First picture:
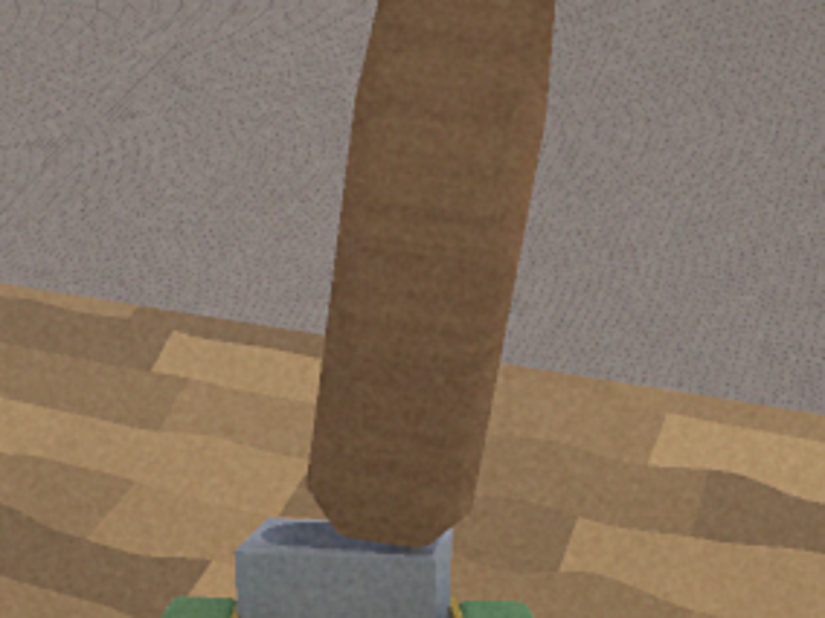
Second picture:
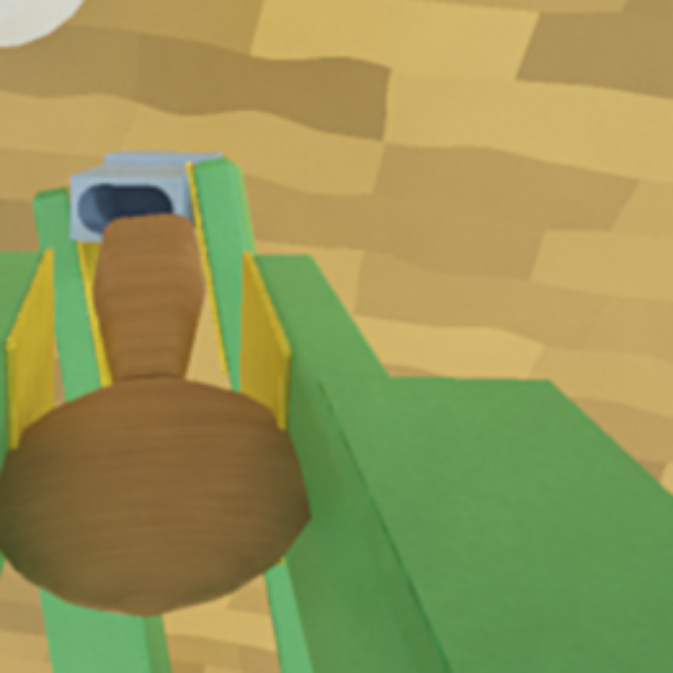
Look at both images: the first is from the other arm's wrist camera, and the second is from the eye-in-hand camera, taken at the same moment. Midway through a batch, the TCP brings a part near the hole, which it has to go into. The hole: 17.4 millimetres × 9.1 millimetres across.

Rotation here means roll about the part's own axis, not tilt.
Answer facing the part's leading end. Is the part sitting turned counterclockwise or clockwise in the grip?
Clockwise
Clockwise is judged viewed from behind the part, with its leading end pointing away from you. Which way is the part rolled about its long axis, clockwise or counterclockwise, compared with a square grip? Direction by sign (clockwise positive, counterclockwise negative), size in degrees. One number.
-6.0
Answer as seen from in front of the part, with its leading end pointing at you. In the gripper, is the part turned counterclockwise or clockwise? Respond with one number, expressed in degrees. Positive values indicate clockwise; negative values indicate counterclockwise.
6.0
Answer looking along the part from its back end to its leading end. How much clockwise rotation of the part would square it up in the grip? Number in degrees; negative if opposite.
6.0
